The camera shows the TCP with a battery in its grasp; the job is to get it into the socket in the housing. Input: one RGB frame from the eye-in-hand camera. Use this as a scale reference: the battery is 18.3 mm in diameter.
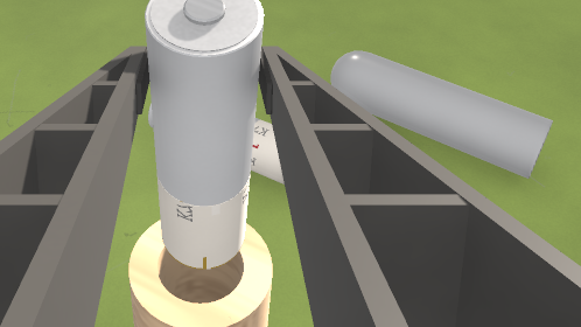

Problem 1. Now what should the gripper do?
Tilt the battery's rear end 9 degrees to the far side, pivoting on its tip. Shift the battery 0.6 mm left. Then push it straight in.

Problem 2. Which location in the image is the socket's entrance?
[200, 265]

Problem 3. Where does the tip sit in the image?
[203, 231]

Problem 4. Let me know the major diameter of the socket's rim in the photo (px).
86 px

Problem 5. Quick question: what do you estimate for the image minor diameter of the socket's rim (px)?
72 px

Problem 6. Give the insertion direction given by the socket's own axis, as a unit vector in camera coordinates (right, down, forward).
[0.00, 0.79, 0.61]

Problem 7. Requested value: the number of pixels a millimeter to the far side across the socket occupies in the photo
3.7

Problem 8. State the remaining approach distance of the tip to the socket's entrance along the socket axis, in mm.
12.2 mm

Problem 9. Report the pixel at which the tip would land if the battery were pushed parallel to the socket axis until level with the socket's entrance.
[203, 265]

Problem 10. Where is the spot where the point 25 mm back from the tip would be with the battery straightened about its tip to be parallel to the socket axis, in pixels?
[203, 150]
